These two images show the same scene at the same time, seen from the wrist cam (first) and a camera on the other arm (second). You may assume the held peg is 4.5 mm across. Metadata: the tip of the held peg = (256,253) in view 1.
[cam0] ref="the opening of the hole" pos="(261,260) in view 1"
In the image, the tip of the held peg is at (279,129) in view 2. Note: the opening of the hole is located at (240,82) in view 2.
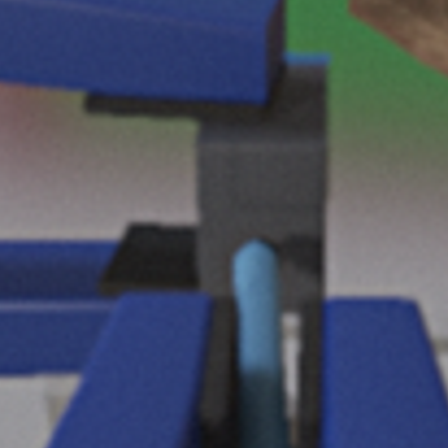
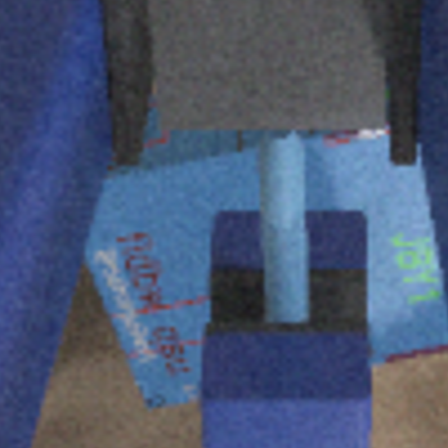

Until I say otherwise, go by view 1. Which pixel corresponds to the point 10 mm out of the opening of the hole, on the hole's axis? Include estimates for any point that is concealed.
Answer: (257,301)
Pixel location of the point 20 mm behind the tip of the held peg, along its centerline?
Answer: (260,341)
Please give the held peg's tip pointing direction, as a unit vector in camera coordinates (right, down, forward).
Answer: [-0.06, -0.55, 0.84]
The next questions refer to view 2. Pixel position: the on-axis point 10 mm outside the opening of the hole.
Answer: (243,158)
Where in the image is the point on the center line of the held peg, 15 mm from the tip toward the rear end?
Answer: (283,229)
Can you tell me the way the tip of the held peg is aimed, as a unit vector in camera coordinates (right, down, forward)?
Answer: [0.00, -0.74, -0.67]
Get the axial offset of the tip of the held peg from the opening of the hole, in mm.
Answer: 6
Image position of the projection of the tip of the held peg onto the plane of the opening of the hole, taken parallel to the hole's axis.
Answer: (278,84)
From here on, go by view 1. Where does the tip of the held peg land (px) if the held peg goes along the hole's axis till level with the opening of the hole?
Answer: (258,230)
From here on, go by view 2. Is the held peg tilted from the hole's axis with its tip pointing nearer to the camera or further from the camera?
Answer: nearer
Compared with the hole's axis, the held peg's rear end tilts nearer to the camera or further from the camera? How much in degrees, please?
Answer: 4 degrees further
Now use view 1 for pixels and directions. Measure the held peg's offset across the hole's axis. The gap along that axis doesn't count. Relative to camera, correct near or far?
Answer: Far
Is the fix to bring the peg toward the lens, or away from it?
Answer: Away from the lens, 4 mm.
